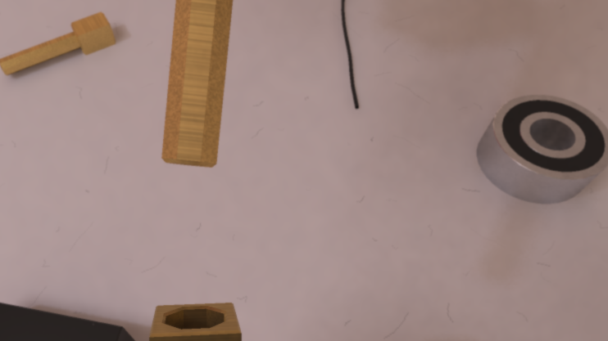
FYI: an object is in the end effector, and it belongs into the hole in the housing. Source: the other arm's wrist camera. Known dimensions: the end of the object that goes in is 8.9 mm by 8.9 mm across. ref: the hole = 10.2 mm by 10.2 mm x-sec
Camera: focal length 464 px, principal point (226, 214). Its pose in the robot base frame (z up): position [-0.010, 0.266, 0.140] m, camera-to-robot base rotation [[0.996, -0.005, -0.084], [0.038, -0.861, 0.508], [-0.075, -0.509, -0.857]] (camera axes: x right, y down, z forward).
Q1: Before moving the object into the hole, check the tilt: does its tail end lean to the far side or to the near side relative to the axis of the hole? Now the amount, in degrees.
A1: far side, 3 degrees
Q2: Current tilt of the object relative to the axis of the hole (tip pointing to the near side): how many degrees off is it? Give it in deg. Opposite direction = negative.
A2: 3
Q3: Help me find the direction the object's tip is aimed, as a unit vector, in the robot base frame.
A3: [-0.11, -0.82, -0.56]
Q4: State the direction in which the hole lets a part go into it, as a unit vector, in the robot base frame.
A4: [0.00, -0.79, -0.62]
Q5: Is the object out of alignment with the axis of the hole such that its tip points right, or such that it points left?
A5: left
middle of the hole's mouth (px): (195, 316)
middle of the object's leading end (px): (189, 165)
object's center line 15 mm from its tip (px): (198, 72)
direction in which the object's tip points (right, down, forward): [-0.10, 0.99, 0.08]
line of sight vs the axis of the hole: 70 degrees
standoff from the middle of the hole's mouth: 26.0 mm
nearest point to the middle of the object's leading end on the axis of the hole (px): (191, 165)
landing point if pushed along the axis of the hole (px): (193, 316)
